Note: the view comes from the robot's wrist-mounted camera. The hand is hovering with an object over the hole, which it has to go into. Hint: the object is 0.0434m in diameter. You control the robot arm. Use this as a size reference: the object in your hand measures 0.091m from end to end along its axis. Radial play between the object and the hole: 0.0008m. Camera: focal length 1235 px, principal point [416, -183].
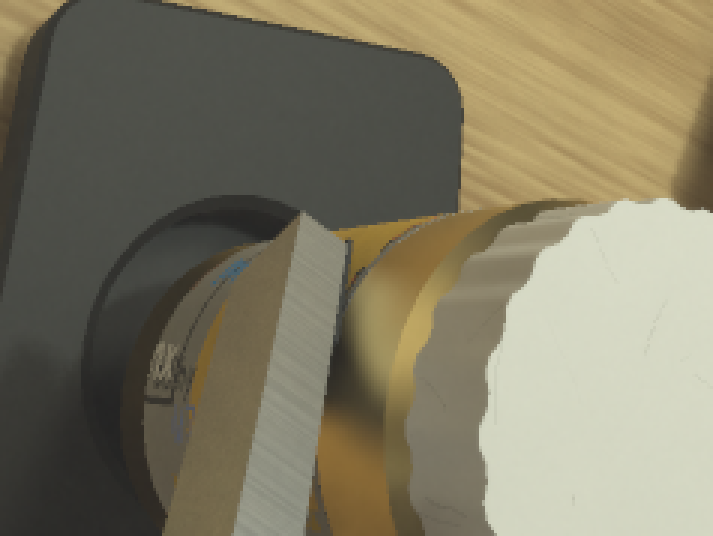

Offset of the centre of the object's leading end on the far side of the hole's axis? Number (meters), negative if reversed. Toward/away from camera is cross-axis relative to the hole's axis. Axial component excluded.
-0.001
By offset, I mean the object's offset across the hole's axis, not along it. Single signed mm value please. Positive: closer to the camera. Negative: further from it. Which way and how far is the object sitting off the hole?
1
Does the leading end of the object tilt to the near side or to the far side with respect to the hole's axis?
Near side
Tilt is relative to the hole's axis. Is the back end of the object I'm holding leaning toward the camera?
No.
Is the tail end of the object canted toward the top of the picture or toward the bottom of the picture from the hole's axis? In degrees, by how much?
Down, 1 degree
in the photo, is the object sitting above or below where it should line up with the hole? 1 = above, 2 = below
2
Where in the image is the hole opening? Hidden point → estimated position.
[235, 354]
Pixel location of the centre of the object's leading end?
[259, 397]
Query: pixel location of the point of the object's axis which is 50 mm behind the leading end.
[434, 415]
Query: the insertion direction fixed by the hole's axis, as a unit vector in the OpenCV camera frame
[-0.47, 0.35, 0.81]
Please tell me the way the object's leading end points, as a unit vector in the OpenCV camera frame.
[-0.50, 0.33, 0.80]
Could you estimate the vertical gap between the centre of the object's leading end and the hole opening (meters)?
0.014 m
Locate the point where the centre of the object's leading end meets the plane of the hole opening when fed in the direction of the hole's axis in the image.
[226, 395]
